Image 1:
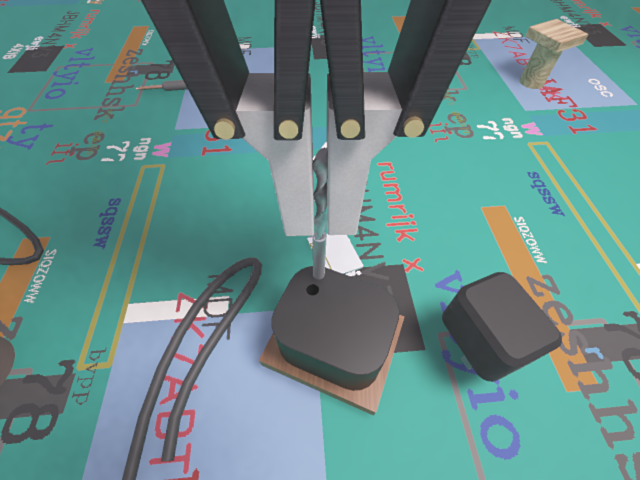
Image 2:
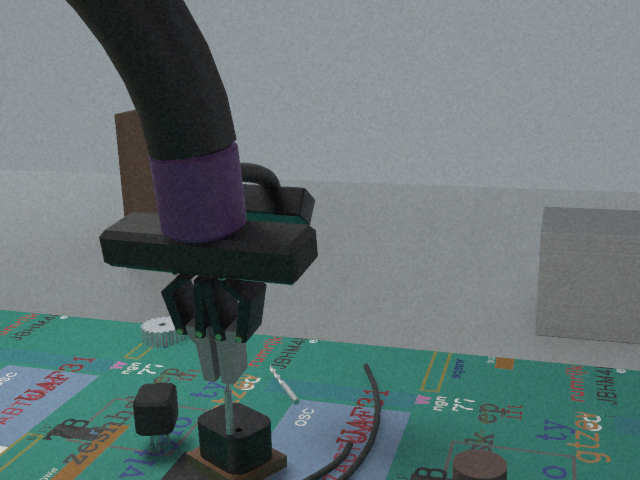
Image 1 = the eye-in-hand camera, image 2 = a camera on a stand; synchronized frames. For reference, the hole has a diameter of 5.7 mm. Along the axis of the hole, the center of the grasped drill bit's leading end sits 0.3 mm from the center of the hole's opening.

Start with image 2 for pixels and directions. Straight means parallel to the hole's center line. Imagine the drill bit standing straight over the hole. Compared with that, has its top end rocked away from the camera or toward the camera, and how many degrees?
Away from the camera, 3 degrees.

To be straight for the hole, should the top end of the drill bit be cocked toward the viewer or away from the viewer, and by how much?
Toward the viewer, 3°

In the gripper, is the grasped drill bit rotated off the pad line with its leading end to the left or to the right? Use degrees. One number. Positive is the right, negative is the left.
1

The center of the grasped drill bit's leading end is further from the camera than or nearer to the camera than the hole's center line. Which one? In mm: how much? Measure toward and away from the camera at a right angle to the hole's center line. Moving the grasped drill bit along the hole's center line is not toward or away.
Nearer, 5 mm
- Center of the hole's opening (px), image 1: (312, 289)
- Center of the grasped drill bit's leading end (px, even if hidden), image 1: (318, 274)
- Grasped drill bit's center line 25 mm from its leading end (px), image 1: (319, 246)
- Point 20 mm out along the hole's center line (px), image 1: (311, 266)
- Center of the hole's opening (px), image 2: (238, 429)
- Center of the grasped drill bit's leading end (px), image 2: (230, 434)
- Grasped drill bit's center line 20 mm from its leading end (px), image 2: (228, 408)
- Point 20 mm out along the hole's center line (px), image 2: (237, 405)
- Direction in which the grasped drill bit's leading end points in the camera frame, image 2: [0.03, 0.98, 0.22]
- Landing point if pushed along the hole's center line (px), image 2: (230, 434)
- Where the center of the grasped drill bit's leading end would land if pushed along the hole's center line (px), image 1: (318, 274)

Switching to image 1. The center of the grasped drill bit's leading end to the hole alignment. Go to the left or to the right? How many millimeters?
Left, 3 mm

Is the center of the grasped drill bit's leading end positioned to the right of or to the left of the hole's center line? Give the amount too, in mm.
Right, 3 mm
